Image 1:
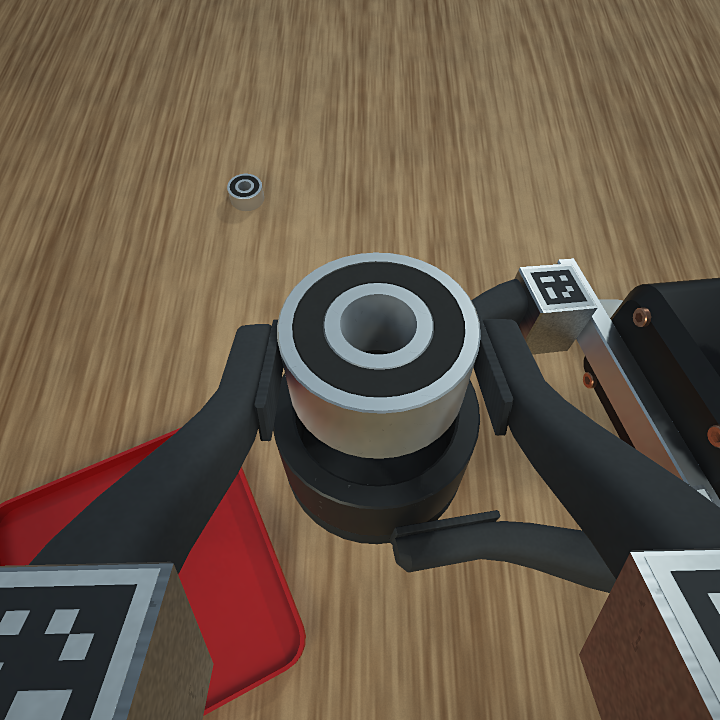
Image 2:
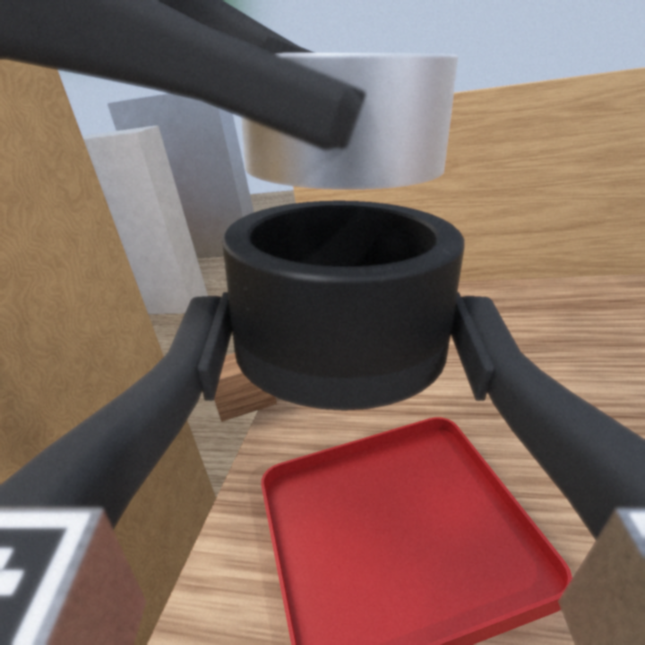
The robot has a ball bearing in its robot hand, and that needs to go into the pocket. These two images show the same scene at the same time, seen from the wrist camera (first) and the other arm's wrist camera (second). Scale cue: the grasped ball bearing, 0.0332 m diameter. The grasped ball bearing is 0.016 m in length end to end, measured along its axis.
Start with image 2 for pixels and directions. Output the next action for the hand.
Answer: It's lined up and straight, so push it straight in.
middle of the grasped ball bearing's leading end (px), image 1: [376, 376]
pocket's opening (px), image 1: [375, 406]
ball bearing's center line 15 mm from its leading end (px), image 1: [378, 327]
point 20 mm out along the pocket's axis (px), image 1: [377, 349]
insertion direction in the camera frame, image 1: [0.01, 0.57, 0.82]
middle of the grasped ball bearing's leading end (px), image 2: [344, 166]
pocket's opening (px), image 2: [342, 230]
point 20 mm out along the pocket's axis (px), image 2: [345, 109]
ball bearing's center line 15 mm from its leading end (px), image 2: [346, 64]
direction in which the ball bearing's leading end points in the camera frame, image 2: [0.00, 0.87, 0.49]
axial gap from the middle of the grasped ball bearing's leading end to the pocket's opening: 0.0113 m
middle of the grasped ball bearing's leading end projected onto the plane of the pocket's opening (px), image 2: [342, 230]
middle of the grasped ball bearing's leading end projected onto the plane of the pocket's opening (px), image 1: [375, 406]

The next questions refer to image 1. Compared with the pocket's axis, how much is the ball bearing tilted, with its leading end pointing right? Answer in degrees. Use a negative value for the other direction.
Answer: 0

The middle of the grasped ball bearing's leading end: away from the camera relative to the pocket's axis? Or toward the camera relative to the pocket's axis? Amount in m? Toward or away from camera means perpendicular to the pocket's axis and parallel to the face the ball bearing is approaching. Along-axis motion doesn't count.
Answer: 0.0000 m
